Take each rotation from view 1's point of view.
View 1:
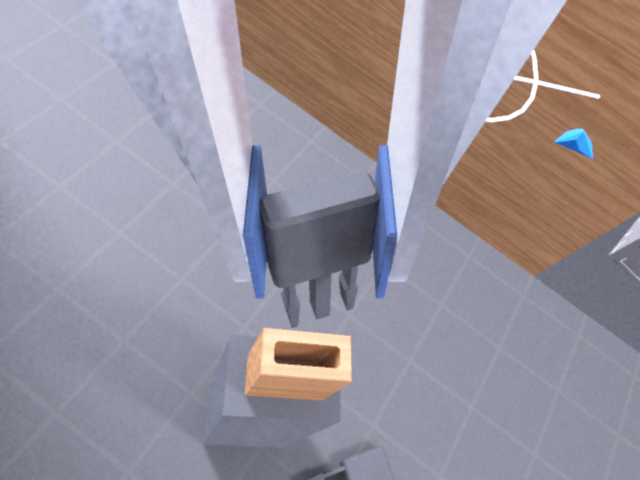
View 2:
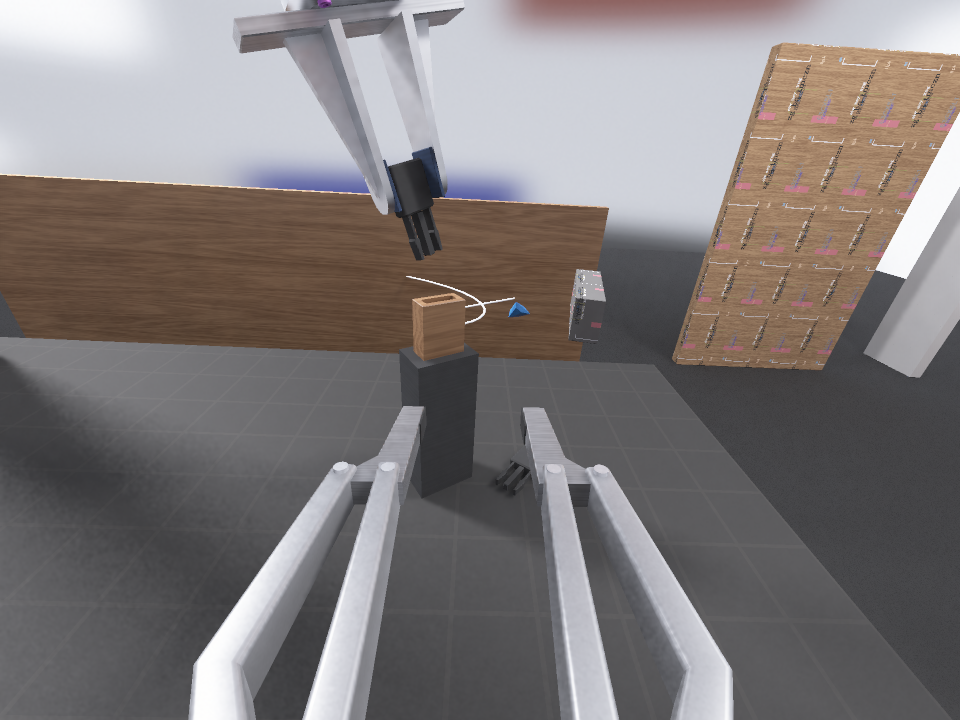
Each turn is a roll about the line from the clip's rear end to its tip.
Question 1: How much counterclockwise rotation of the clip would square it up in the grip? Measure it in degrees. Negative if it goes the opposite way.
-19.2
